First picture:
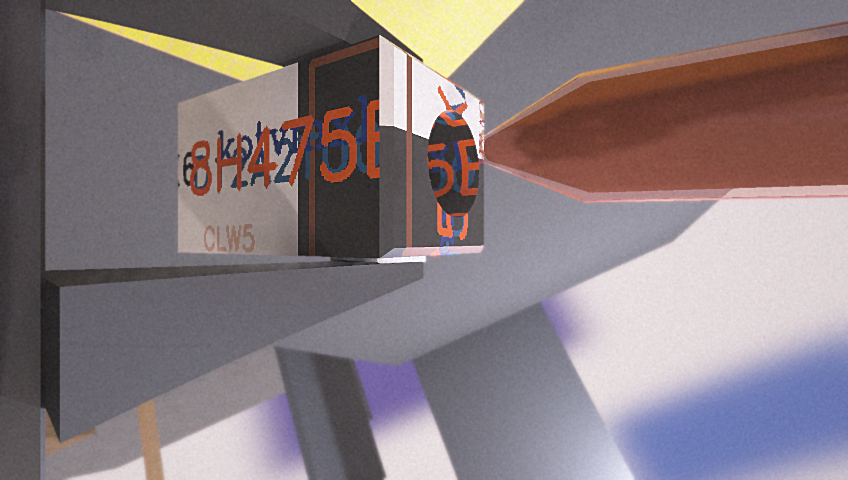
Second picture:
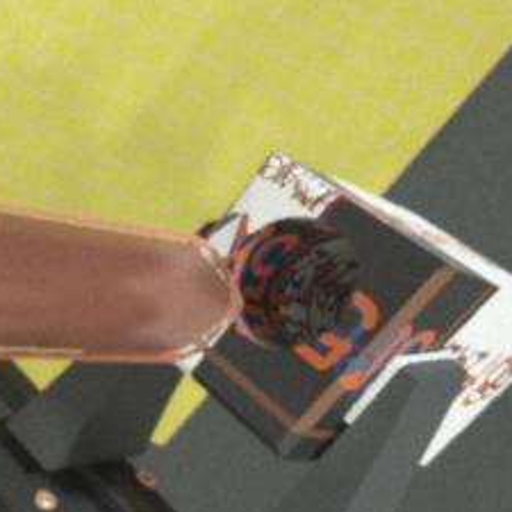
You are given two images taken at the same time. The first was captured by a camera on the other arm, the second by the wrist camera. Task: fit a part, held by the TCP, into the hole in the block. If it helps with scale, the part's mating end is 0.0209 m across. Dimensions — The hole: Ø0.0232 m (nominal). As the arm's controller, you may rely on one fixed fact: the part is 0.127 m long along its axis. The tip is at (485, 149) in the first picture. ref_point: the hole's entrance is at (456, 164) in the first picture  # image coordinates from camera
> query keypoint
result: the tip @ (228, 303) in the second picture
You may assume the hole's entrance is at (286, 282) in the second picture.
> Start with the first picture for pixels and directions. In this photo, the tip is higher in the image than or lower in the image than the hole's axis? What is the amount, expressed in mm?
higher, 2.3 mm

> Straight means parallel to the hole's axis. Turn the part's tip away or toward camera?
toward

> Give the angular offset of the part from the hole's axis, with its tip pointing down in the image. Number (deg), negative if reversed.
-1

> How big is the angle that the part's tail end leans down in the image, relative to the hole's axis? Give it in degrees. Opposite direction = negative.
+1

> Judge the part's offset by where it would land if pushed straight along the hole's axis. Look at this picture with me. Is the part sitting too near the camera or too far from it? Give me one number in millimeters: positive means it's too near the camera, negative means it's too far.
+6.3 mm
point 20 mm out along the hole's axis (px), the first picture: (547, 154)
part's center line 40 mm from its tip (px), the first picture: (748, 122)
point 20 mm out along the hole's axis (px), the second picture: (228, 266)
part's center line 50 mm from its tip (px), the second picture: (44, 285)
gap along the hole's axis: 10.1 mm
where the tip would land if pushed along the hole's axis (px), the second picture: (257, 310)
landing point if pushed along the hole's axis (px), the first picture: (440, 155)
